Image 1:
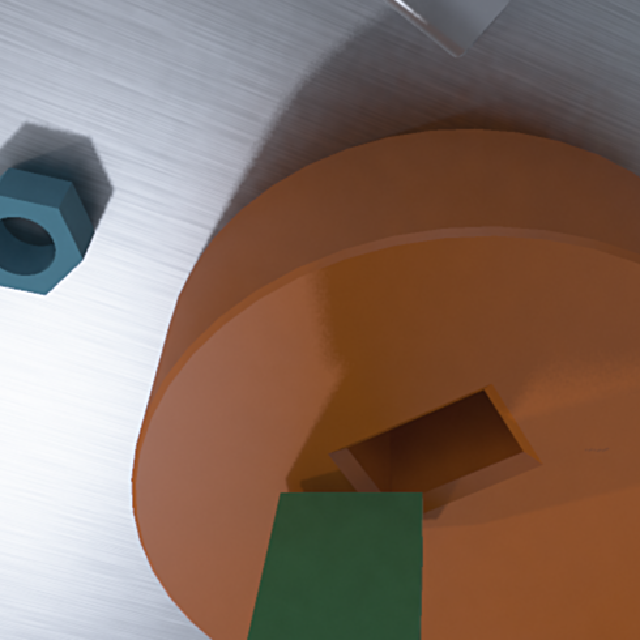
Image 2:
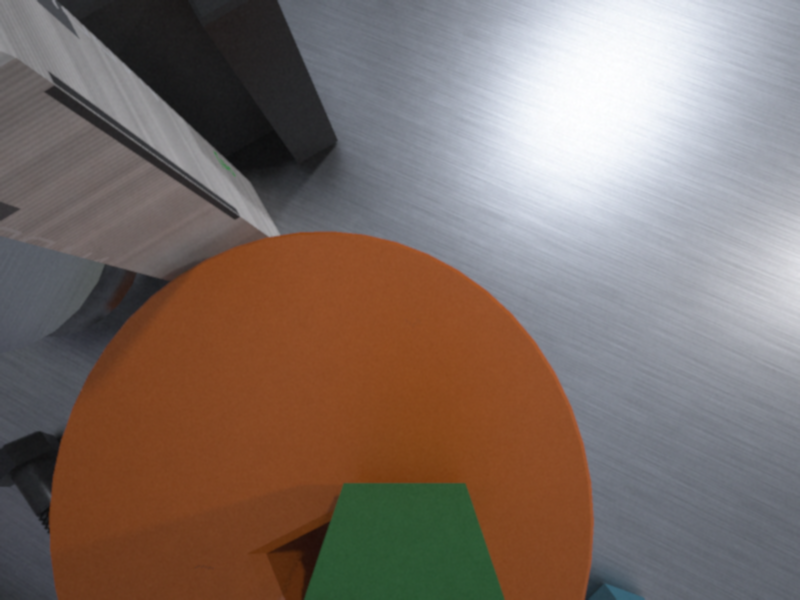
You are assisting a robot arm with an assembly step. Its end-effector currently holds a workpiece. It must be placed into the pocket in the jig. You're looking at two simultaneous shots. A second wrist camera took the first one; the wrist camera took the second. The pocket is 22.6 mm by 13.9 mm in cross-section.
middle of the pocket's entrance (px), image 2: (333, 568)

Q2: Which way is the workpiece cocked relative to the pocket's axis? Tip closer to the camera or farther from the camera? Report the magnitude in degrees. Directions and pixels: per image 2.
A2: closer, 5.7°

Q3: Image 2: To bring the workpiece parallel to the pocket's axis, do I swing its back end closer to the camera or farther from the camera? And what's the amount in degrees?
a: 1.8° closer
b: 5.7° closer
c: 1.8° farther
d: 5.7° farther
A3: b
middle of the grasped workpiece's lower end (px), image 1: (352, 524)
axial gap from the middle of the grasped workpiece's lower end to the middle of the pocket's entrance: 3 mm
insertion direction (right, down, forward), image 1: [-0.06, -0.53, 0.85]

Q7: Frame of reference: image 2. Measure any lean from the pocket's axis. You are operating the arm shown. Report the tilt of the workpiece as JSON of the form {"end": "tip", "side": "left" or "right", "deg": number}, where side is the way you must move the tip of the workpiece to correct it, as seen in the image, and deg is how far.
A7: {"end": "tip", "side": "right", "deg": 5.5}
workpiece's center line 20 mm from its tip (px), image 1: (340, 624)
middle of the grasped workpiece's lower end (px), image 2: (404, 518)
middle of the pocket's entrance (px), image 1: (436, 459)
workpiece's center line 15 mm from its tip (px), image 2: (404, 582)
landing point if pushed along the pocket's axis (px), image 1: (353, 511)
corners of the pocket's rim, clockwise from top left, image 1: (346, 457), (485, 398), (525, 461), (391, 516)
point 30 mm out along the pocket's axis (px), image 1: (450, 630)

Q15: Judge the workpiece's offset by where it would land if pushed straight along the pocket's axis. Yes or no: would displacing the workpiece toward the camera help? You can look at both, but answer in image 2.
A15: No

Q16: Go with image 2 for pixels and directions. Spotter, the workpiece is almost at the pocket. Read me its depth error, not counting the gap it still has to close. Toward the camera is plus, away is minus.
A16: +13 mm
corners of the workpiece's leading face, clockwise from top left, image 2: (343, 482), (465, 482), (465, 553), (343, 553)
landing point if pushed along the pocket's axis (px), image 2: (405, 511)

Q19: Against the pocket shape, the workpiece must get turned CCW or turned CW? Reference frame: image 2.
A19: CCW

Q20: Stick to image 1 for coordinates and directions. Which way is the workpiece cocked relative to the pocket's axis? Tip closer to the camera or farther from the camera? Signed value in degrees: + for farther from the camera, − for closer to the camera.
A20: 7.1
